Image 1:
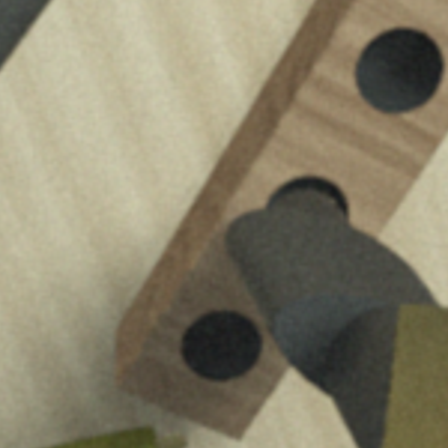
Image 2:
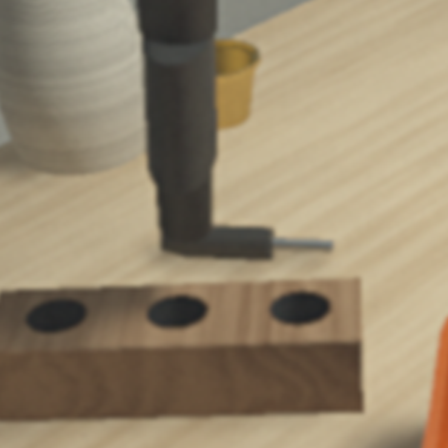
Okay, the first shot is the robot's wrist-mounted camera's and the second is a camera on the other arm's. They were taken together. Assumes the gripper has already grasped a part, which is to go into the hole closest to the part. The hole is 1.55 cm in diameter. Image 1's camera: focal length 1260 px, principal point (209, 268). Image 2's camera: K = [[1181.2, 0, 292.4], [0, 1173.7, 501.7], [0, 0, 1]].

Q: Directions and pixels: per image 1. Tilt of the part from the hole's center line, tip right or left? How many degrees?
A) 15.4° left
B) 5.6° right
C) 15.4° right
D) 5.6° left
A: D
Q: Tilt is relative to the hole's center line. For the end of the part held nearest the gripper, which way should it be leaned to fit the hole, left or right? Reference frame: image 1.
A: left
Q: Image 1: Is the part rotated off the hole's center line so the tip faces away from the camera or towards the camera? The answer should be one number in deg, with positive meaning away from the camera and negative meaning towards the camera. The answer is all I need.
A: 1.5
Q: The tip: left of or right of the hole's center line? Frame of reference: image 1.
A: Left
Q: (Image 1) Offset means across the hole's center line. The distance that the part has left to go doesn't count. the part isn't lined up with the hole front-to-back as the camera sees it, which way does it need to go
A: back, away from the camera
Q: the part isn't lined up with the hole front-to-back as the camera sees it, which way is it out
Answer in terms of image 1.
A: forward, toward the camera
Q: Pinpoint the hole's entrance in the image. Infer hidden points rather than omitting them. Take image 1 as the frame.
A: (306, 215)
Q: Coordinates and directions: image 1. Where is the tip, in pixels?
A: (301, 228)
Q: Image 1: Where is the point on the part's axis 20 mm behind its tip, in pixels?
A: (332, 276)
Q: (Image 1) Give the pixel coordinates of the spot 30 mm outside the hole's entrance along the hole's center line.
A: (334, 293)
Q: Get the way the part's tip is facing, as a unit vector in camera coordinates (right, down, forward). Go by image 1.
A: [-0.16, -0.39, 0.91]
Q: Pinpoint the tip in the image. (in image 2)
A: (185, 226)
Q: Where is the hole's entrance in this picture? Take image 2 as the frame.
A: (177, 311)
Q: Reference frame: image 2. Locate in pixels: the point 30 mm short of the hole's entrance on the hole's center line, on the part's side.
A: (160, 202)
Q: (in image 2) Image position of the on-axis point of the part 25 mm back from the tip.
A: (181, 130)
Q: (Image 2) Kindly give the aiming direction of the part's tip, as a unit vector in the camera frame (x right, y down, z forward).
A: [-0.03, 0.69, 0.72]
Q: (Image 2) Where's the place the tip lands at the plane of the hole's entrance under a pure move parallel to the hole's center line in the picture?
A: (195, 296)
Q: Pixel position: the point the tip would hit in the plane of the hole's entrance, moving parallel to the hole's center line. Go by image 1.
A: (285, 181)
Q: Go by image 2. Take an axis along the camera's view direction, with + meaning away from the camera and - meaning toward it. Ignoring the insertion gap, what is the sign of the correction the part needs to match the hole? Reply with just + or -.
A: -
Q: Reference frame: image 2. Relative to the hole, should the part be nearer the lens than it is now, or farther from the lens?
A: Nearer
